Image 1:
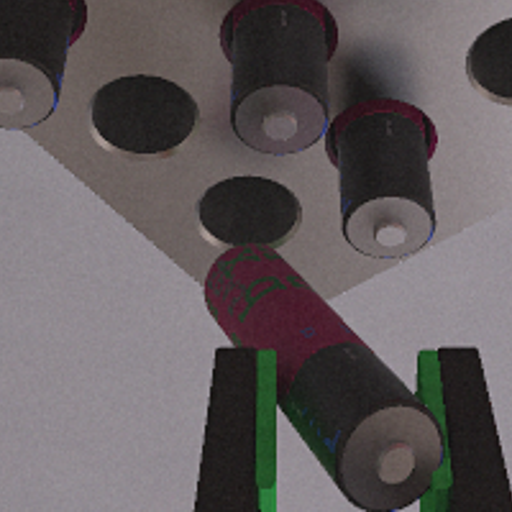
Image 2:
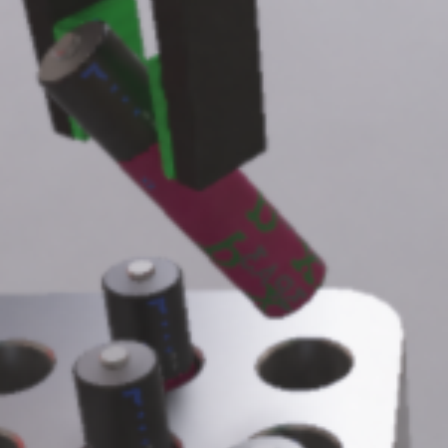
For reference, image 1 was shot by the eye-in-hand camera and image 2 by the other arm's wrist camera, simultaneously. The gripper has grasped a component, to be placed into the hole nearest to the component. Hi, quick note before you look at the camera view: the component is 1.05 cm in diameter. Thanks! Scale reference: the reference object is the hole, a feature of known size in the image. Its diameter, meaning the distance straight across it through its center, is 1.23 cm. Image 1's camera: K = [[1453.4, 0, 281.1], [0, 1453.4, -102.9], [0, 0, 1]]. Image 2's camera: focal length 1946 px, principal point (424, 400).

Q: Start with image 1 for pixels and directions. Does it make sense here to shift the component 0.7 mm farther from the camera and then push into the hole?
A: No. Swing the component's rear end 17° left and 28° farther from the camera, pivoting on its tip. Then make that move, and guide it straight in.
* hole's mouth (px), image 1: (248, 215)
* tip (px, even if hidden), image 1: (246, 285)
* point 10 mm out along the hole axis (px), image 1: (247, 277)
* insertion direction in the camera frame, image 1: [-0.01, -0.55, 0.84]
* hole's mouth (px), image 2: (305, 363)
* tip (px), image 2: (295, 289)
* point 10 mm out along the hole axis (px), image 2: (299, 299)
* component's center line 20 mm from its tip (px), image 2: (199, 187)
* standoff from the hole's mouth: 11.8 mm
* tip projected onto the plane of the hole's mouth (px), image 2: (302, 366)
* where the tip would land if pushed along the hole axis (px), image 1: (247, 211)
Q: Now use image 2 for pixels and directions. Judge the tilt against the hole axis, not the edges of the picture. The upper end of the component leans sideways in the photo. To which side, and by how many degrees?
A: Left, 32°
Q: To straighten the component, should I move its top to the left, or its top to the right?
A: Top to the right
